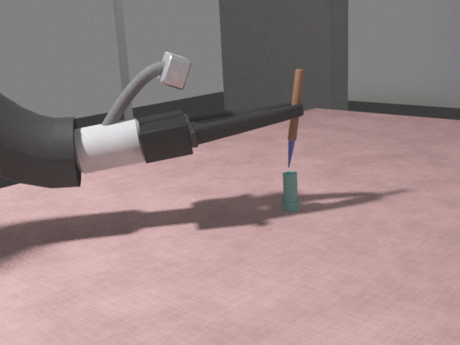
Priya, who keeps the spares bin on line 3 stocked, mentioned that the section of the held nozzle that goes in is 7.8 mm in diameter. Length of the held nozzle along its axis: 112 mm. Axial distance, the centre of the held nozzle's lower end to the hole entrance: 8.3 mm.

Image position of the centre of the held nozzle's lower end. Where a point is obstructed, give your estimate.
(288, 167)
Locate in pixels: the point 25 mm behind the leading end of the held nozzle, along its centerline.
(291, 146)
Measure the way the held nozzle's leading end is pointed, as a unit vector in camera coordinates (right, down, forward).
[-0.09, 0.97, 0.22]
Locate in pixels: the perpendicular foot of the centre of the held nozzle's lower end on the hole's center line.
(289, 166)
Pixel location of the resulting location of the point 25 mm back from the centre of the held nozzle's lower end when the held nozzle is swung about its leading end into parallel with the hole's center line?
(288, 146)
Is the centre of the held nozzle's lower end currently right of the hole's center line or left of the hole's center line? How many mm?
1.2 mm left
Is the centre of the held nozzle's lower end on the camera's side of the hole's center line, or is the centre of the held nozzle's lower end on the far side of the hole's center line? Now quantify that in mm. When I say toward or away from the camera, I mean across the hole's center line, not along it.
Can't tell exactly from this view: probably between 14.0 mm to the camera's side and 5.0 mm to the far side. A closer look or another angle would help.
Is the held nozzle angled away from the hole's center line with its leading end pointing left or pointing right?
Left
